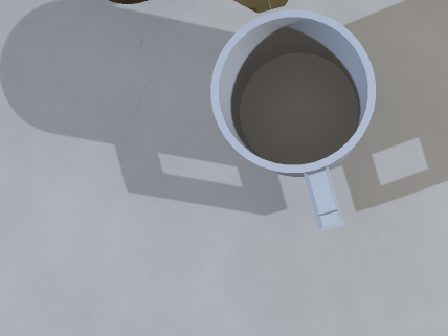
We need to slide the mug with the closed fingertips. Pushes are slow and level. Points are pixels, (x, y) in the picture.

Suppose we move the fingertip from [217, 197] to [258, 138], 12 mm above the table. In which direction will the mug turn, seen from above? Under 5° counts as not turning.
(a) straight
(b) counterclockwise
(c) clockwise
c
